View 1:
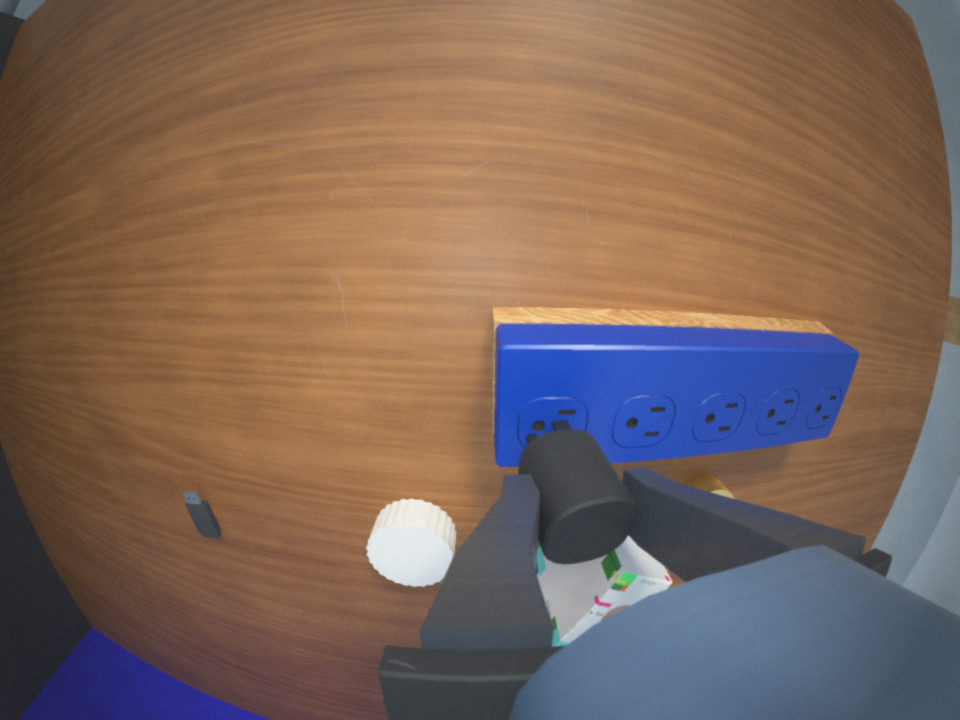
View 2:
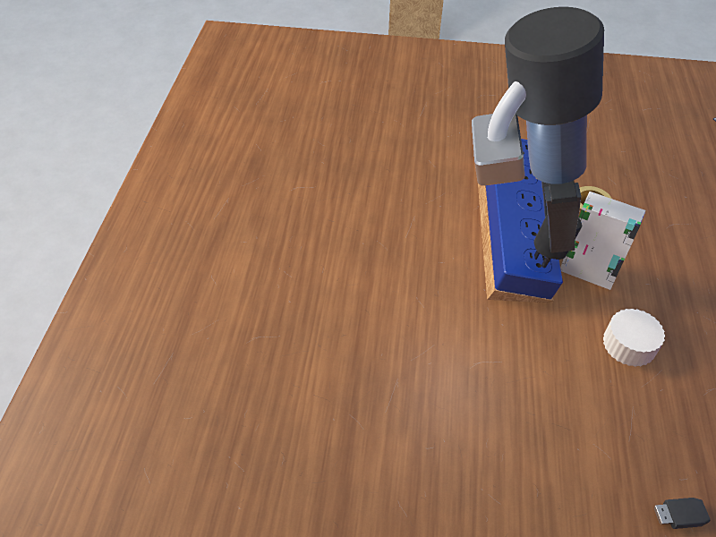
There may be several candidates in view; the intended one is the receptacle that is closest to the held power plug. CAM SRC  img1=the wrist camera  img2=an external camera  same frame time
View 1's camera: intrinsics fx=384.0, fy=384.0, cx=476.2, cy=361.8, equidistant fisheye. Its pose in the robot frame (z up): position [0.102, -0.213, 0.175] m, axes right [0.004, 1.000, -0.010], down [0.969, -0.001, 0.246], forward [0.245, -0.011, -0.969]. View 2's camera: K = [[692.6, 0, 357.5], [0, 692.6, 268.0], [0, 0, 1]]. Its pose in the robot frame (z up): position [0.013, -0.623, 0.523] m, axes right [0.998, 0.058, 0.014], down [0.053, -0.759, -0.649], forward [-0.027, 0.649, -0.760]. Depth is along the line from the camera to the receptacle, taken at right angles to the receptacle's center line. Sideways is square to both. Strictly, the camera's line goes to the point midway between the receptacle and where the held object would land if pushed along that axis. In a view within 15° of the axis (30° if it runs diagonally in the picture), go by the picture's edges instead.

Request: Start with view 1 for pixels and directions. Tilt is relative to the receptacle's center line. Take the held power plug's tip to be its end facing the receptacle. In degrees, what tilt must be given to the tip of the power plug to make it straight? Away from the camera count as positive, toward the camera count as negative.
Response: +3°
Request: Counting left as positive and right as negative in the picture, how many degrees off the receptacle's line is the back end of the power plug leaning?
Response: -8°
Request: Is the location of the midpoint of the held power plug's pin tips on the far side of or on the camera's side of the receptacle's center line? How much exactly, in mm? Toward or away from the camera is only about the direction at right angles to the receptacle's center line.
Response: far side, 2 mm
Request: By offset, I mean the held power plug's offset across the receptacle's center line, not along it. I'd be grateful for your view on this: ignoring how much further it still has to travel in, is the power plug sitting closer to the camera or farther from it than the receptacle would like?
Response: farther
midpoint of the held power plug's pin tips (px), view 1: x=544, y=435
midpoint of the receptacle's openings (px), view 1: x=552, y=425
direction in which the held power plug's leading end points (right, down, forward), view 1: [-0.13, -0.42, 0.90]
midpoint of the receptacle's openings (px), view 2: x=538, y=260
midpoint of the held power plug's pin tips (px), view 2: x=542, y=262
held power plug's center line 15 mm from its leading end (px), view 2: x=548, y=250
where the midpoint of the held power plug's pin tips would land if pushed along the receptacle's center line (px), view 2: x=541, y=263
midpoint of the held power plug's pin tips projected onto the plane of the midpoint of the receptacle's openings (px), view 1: x=544, y=432
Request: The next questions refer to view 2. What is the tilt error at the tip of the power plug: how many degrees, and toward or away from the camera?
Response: 7° toward the camera
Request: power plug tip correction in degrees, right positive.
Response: -3
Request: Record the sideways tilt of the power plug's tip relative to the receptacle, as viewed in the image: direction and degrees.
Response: Right, 3°
